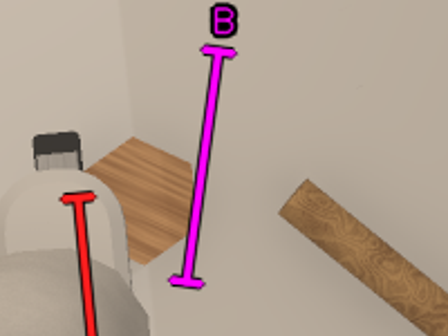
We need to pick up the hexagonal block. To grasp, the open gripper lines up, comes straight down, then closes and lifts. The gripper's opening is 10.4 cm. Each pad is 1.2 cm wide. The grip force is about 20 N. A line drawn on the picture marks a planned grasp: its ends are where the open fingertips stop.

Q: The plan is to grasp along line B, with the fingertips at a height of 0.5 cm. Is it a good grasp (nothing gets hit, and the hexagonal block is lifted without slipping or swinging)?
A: No
